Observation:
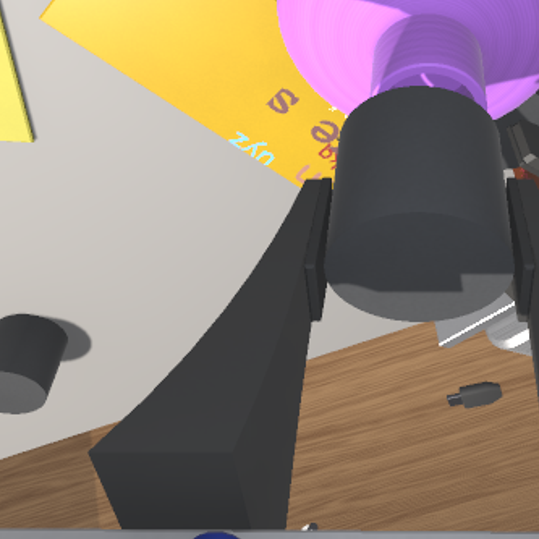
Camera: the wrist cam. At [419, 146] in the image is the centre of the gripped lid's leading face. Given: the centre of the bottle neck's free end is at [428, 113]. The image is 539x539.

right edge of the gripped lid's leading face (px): [499, 146]
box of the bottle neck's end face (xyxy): [371, 66, 485, 154]
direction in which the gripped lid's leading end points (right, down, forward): [0.01, -0.72, 0.69]
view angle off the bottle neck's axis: 39°
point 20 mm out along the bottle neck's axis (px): [429, 185]
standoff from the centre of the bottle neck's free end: 13 mm
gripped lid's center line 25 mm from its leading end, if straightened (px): [419, 256]
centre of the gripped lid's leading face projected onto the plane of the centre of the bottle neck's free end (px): [419, 100]

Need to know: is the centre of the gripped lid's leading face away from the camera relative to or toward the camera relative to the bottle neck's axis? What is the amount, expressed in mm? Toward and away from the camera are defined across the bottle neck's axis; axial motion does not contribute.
toward, 3 mm

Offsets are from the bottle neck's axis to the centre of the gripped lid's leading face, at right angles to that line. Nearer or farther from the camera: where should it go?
farther

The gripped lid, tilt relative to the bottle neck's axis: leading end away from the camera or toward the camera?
toward

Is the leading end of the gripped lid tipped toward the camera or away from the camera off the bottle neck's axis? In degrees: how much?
toward, 3°

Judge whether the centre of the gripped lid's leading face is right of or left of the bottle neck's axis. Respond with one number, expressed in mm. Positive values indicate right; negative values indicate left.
-2
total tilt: 3°
